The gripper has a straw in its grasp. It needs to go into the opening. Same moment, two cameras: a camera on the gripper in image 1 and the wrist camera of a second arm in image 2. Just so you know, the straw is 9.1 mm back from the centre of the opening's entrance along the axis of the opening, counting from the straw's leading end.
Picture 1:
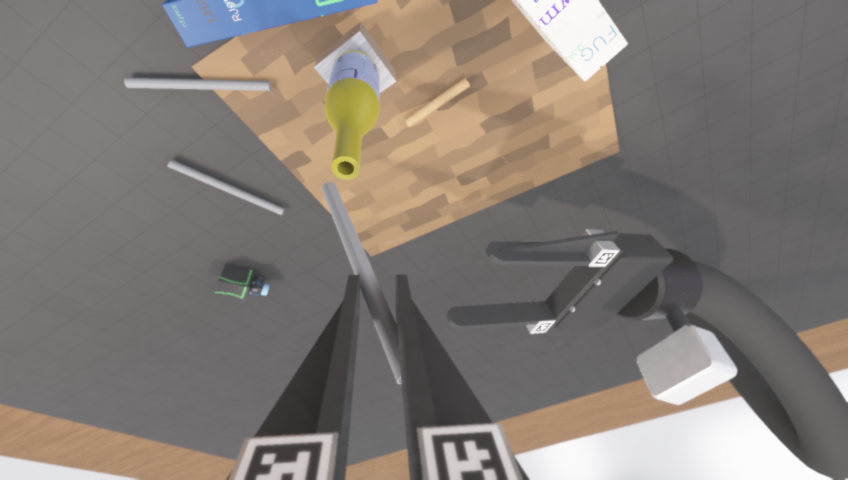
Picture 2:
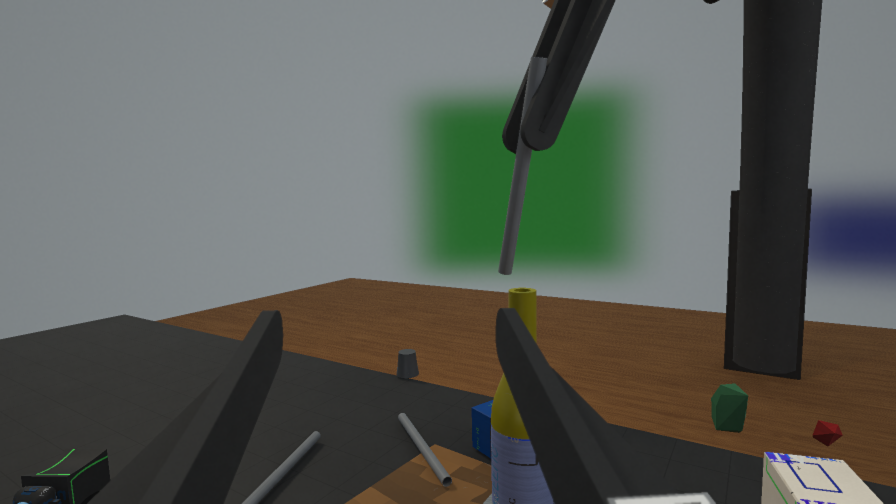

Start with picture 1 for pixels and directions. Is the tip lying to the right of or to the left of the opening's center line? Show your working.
Tip at (328,187), opening at (345,168)
Gap along the axis ≈ 9.1 mm
Pushed straight in, it lands at (330,177)
Its miss has a component of 13.9 px to the left
Scale that way ≈ 1.95 px/mm
Offset = 13.9 / 1.95 = 7.1 mm
Answer: Left
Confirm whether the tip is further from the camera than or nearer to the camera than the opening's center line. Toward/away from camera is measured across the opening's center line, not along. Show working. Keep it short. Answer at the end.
Picture 1: tip at (328,187), opening at (345,168)
Picture 2: tip at (504,271), opening at (522,290)
Let g be the gap along the axis, d the offset away from picture 1's camera, and s the offset to the right in picture 1
s ≈ -7.1 mm
In picture 1 it looks 11.0 mm out along the axis: 0.57 g + 0.82 d + 0.03 s = 11.0
In picture 2 it looks 9.8 mm out along the axis: 0.98 g - 0.06 d - 0.18 s = 9.8
Solving: g = 9.1 mm, d = 7.3 mm
Answer: Further
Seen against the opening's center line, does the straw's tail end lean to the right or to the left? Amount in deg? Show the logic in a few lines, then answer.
Tip at (328,187)
50 mm back along its center line: (356,255)
If it were straight, that would be at (317,260)
The difference has a component of 38.2 px to the right
At about 2.41 px/mm, that's 38.2 / 2.41 = 15.9 mm
Its tail end leans asin(15.9 / 50) = 19° that way, so its tip points to the left
Answer: 19° right
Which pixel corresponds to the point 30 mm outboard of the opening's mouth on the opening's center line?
(341,205)
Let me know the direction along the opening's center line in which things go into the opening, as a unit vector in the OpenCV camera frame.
[-0.08, -0.69, 0.72]
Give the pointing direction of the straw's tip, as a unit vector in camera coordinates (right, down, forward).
[-0.40, -0.65, 0.65]
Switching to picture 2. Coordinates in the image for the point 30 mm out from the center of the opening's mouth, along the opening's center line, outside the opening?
(521,233)
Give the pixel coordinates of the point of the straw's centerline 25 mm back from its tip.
(511,228)
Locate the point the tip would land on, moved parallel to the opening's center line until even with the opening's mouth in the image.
(505,288)
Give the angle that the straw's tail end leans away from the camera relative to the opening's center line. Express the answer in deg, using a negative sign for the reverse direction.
-17
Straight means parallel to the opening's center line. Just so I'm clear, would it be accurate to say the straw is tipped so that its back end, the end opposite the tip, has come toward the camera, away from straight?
Yes
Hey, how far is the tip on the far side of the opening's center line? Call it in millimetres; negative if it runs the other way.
4.5
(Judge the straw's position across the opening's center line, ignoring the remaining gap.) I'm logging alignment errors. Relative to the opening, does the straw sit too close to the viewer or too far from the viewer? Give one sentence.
It sits too far from the viewer.
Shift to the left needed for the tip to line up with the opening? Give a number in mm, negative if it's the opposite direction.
-9.1
